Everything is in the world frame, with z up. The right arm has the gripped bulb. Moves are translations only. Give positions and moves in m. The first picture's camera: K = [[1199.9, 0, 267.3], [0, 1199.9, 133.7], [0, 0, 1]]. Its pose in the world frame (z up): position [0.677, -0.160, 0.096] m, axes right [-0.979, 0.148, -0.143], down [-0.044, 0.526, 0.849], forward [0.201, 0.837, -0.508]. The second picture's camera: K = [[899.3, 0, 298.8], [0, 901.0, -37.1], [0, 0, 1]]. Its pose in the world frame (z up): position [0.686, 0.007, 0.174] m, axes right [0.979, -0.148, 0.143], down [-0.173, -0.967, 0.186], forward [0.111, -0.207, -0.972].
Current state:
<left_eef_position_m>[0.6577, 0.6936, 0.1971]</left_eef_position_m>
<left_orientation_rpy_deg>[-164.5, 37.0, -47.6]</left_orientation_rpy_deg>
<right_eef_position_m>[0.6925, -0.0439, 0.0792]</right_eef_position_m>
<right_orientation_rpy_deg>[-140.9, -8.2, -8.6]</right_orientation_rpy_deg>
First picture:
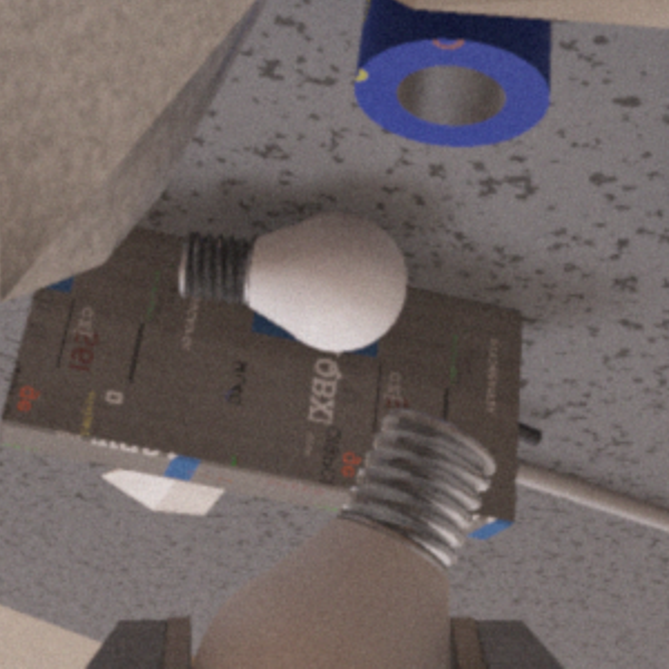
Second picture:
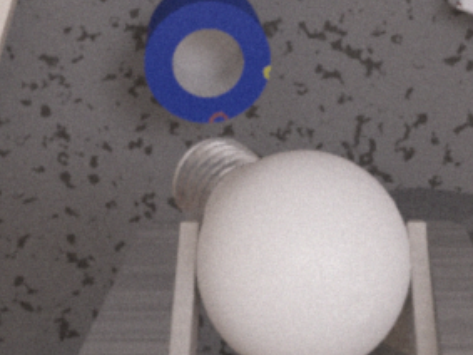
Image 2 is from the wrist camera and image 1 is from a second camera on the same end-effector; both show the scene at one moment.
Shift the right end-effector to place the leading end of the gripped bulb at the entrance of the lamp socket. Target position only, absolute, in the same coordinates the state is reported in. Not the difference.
[0.6944, -0.0409, 0.0374]

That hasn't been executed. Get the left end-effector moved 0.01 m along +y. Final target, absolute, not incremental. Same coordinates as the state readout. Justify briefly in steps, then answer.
Now at [0.6577, 0.6936, 0.1971]
Move by [0.0000, 0.0100, 0.0000]
x: 0.6577 + 0.0000 = 0.6577
y: 0.6936 + 0.0100 = 0.7036
z: 0.1971 + 0.0000 = 0.1971
Answer: [0.6577, 0.7036, 0.1971]
